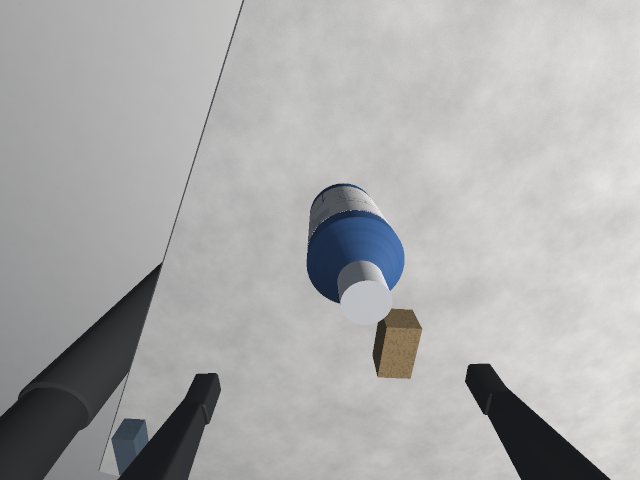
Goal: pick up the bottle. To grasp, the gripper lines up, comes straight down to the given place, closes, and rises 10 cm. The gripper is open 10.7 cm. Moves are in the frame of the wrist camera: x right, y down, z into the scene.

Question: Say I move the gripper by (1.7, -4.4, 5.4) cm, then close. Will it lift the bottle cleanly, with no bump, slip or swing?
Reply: Yes

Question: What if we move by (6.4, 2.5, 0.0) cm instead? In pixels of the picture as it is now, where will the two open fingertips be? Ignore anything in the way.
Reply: (367, 438) and (613, 429)

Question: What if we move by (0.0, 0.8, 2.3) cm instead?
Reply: (235, 377) and (443, 369)

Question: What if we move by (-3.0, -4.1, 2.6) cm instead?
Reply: (179, 279) and (384, 271)

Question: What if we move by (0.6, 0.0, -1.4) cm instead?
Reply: (222, 398) and (497, 388)
